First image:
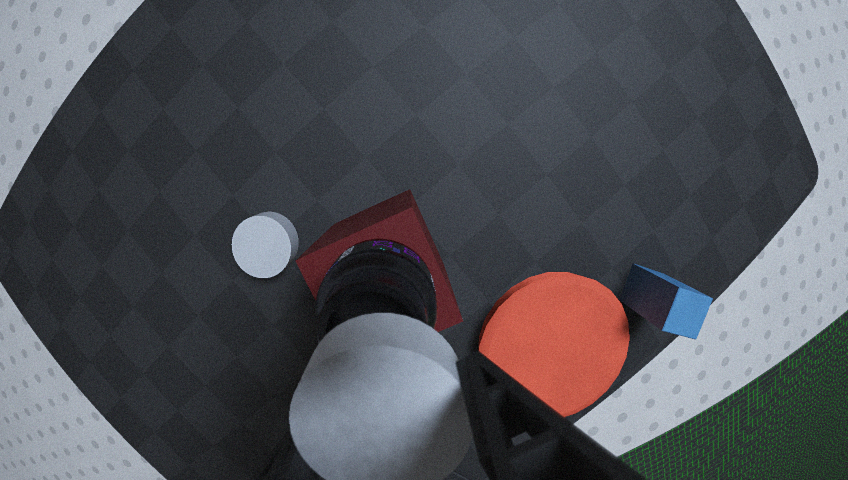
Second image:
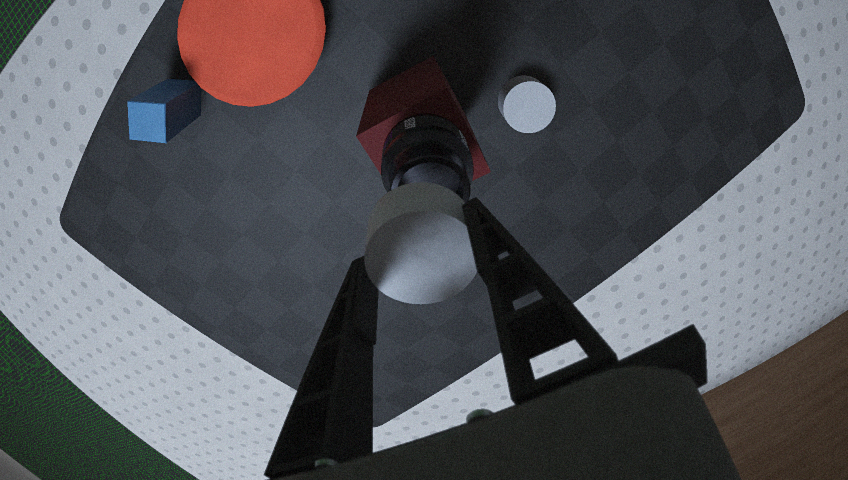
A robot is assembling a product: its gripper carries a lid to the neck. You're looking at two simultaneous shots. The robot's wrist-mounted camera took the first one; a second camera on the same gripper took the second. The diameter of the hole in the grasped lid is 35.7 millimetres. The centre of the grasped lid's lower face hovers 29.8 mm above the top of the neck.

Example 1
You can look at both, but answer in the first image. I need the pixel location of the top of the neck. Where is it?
(371, 335)
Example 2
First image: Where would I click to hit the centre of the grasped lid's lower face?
(384, 385)
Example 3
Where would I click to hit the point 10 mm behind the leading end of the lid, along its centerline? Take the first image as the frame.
(382, 406)
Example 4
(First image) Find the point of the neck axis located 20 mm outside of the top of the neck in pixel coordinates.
(366, 364)
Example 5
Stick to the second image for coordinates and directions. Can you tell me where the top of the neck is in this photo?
(430, 193)
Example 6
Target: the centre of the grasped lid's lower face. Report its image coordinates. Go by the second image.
(420, 228)
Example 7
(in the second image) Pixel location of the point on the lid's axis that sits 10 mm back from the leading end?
(421, 244)
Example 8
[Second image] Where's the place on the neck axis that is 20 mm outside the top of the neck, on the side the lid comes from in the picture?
(433, 216)
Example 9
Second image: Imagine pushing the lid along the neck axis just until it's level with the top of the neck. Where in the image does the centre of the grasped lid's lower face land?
(417, 192)
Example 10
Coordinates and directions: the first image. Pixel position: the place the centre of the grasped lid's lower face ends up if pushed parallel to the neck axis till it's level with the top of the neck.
(388, 338)
